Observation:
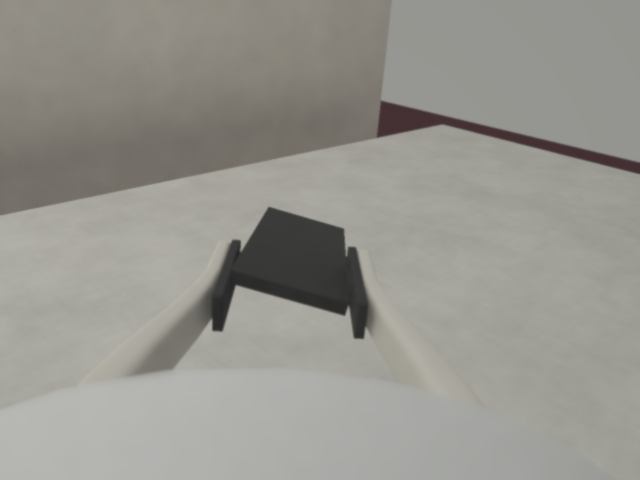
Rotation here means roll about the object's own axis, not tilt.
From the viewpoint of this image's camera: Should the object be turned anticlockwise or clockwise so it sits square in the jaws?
anticlockwise
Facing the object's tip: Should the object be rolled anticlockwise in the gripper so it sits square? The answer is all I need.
no
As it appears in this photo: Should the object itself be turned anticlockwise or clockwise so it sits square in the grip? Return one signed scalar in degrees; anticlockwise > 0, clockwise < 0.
12
